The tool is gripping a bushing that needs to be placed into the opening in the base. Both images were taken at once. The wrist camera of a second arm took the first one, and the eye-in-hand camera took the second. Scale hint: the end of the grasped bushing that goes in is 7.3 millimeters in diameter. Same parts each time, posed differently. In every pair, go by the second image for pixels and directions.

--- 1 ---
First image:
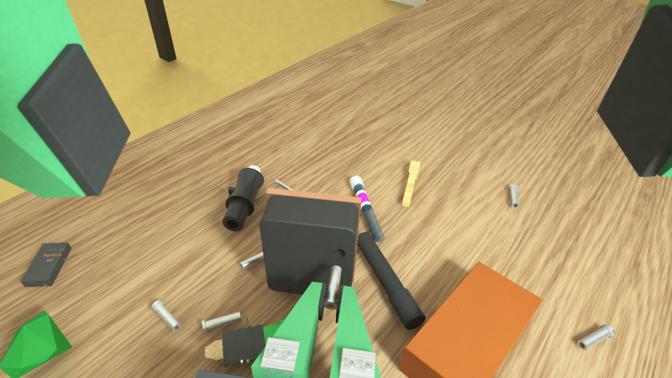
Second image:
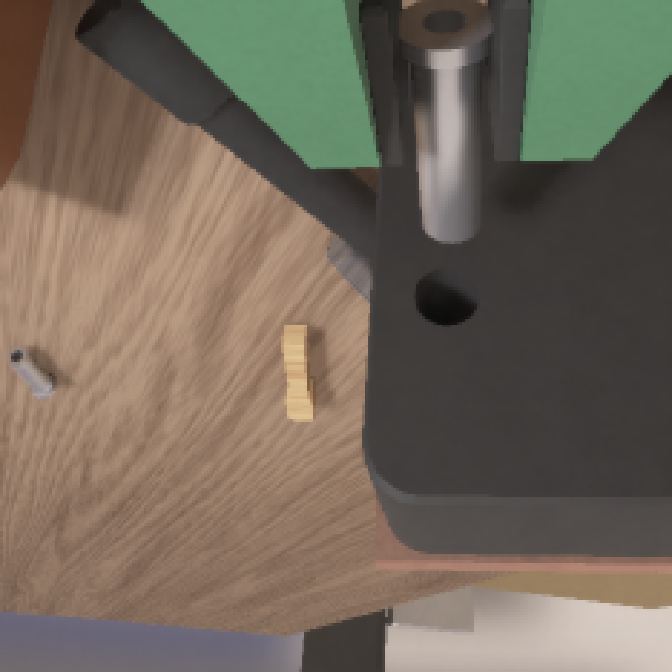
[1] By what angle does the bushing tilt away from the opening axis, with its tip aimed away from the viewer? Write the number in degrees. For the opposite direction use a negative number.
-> -6
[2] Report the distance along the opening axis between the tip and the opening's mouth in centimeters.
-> 0.97 cm

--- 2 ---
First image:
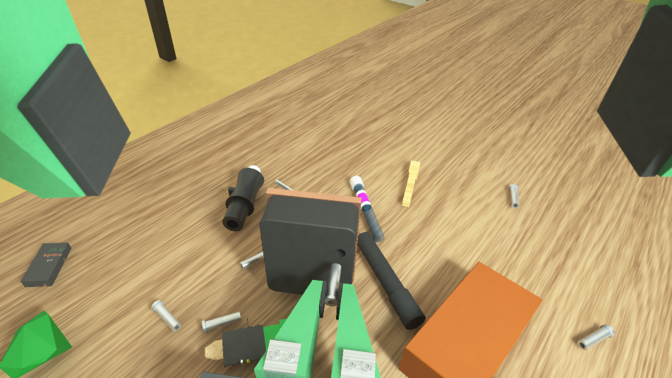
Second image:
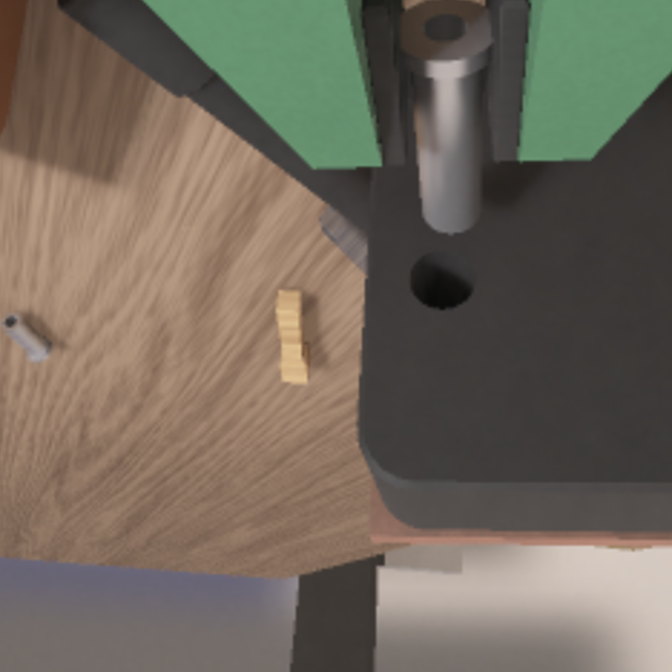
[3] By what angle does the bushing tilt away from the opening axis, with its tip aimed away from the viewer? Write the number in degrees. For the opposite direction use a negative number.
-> -3
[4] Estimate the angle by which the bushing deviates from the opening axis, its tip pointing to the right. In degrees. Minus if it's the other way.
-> 1
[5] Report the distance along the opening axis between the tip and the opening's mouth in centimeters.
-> 0.72 cm
